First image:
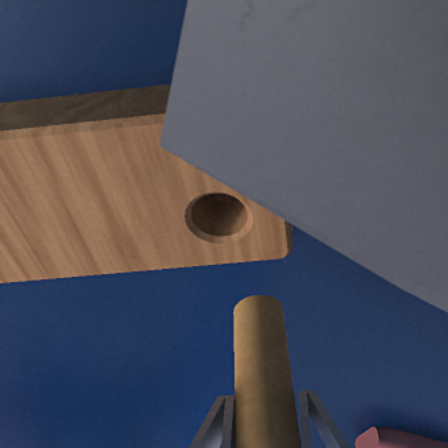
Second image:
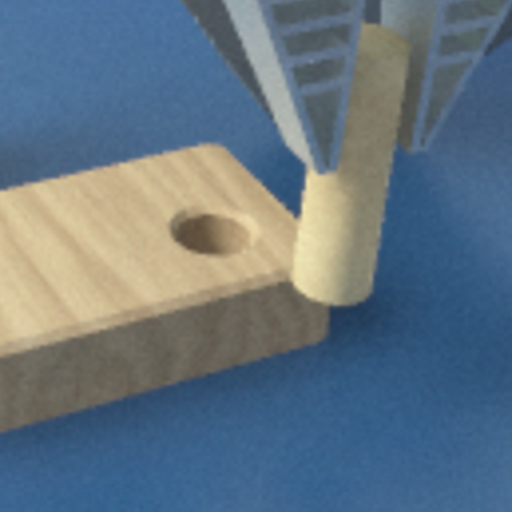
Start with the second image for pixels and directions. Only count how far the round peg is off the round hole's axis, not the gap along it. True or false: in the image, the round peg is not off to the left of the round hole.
True
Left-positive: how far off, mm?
-17.2 mm
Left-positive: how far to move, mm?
17.2 mm
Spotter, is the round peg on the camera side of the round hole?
Yes
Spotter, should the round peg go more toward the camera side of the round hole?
No
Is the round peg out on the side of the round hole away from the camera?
No
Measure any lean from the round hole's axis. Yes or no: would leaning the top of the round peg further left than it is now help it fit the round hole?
yes
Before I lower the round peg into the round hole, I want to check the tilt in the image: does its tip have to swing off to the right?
Yes
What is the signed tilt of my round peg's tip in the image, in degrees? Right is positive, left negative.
-3°
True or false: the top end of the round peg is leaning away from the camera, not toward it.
True
